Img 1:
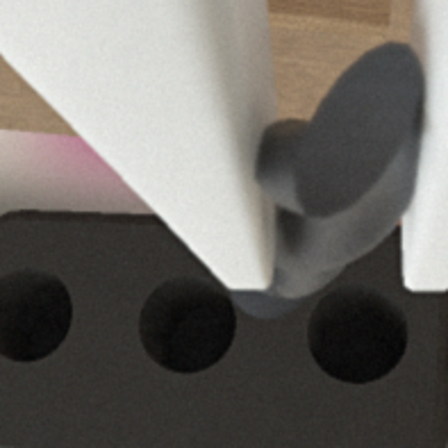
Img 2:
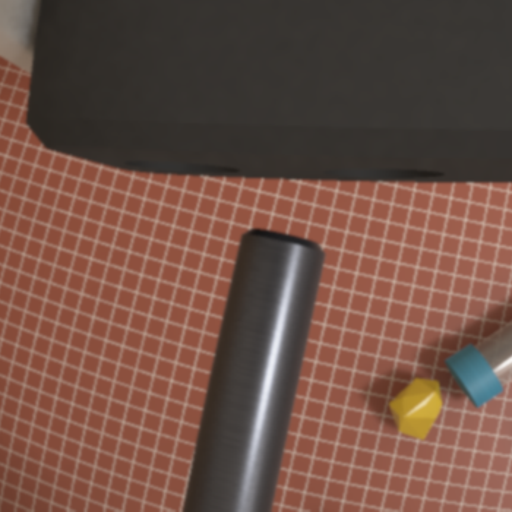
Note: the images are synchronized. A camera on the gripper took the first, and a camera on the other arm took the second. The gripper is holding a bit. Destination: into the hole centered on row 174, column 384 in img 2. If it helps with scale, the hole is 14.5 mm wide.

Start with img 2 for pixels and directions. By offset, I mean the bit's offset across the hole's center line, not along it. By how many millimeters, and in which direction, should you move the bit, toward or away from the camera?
6 mm toward the camera

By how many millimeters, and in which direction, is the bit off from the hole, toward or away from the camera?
6 mm away from the camera

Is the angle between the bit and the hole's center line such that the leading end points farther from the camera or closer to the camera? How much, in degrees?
Farther, 6.3°

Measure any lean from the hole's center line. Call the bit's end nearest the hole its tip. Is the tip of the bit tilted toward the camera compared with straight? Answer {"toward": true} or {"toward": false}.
{"toward": false}

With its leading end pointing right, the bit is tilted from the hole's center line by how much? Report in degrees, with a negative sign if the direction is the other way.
10.7
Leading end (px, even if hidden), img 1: [267, 279]
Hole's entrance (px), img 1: [187, 324]
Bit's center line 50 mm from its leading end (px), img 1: [296, 231]
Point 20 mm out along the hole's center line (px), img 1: [157, 296]
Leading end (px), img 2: [285, 236]
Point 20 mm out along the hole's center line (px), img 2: [381, 340]
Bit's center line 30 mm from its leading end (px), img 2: [236, 461]
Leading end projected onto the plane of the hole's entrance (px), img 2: [287, 174]
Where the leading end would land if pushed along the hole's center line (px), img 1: [274, 290]

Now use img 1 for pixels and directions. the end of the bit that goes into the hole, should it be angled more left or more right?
right
